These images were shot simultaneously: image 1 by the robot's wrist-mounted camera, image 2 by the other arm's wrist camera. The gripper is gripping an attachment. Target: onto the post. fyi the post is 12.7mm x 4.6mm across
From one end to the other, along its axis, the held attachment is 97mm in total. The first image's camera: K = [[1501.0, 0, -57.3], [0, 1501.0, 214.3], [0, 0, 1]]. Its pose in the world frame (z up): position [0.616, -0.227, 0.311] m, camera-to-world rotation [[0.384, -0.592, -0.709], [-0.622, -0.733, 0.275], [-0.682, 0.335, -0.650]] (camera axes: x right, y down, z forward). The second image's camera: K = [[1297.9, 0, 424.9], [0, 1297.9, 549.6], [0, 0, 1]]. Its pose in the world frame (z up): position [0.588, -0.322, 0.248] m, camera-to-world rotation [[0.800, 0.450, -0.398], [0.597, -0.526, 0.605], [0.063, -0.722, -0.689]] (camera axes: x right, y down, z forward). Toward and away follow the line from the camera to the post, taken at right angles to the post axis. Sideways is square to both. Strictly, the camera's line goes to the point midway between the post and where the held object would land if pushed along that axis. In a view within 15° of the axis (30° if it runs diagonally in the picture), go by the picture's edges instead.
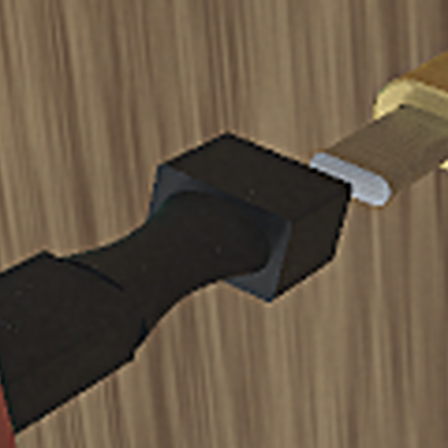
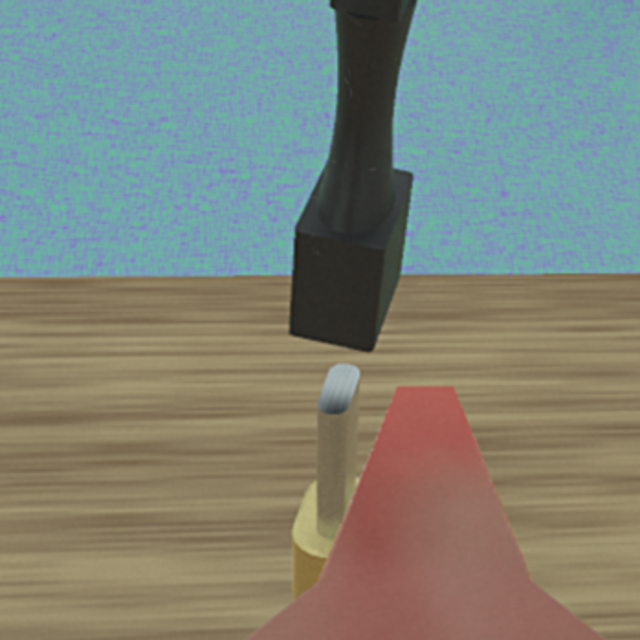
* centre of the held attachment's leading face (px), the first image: (278, 195)
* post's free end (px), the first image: (349, 179)
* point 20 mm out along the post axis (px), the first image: (273, 227)
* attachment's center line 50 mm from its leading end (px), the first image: (65, 317)
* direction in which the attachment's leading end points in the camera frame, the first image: [0.65, -0.29, 0.70]
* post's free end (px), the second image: (338, 388)
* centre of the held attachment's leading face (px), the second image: (346, 304)
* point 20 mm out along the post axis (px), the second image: (341, 271)
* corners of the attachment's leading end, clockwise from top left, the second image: (321, 257), (401, 274), (372, 355), (286, 336)
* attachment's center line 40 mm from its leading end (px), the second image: (372, 35)
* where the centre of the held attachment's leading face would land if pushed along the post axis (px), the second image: (344, 372)
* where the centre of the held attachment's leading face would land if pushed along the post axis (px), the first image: (323, 168)
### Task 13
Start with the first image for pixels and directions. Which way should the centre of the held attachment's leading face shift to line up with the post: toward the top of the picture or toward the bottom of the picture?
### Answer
down
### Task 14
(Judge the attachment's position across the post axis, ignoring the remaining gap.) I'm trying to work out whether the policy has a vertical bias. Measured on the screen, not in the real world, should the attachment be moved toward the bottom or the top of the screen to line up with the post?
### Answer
Bottom
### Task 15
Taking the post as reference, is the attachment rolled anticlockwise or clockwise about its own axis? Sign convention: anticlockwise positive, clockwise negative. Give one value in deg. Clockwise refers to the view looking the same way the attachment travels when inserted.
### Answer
-1
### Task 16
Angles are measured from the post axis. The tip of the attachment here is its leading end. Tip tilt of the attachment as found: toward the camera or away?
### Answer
As found, the tip is tilted 4° away from the camera.
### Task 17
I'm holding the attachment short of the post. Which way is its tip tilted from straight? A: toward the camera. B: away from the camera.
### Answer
B
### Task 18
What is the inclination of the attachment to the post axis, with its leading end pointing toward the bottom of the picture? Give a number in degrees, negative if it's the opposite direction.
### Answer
+1
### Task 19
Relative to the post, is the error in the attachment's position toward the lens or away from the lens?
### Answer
Away from the lens
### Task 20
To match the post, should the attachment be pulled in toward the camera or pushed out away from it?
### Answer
Pulled in
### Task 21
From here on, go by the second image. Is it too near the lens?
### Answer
No
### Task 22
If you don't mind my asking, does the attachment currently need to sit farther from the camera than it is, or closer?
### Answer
closer
